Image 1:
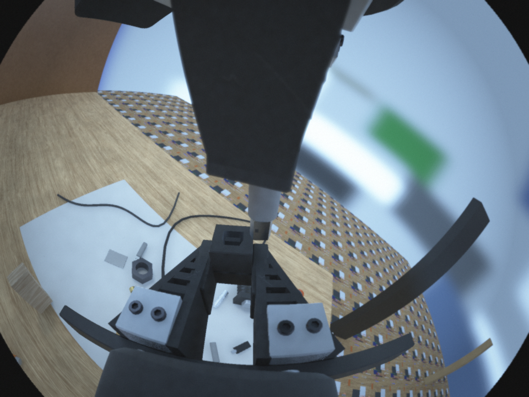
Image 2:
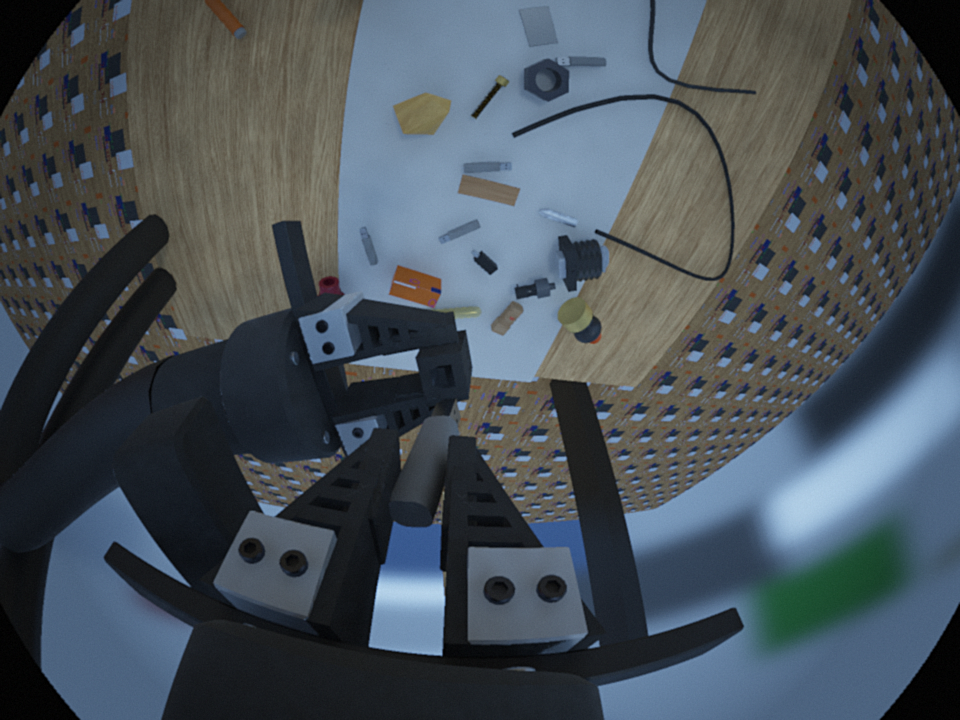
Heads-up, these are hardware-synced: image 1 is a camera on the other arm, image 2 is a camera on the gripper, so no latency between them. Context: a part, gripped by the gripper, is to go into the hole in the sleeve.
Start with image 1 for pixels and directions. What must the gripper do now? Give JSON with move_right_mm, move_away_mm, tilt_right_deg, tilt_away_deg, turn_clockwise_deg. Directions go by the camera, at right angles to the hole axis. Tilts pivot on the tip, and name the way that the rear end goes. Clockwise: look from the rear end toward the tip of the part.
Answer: {"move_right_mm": -10.9, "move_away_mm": 0.0, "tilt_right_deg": 0, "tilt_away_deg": 5, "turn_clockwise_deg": 2}

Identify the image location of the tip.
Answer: [260, 233]

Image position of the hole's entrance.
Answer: [232, 238]

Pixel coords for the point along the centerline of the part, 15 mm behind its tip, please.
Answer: [262, 204]

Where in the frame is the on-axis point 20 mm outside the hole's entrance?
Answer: [231, 196]

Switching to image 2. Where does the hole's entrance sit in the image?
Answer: [442, 377]

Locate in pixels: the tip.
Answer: [448, 408]

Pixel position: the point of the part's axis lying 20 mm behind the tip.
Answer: [435, 443]

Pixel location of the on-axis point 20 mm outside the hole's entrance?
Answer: [433, 407]

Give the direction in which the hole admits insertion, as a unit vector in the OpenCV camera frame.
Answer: [0.03, -0.40, 0.92]

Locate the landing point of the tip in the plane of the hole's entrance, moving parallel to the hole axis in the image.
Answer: [449, 404]

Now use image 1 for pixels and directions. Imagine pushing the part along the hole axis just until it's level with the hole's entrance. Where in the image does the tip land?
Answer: [259, 238]

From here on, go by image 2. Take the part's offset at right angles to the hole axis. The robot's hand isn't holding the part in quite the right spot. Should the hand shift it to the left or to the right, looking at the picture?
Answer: It should shift it to the left.

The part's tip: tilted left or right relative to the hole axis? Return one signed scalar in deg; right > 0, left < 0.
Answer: 4

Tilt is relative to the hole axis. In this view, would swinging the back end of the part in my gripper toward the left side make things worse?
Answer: Yes
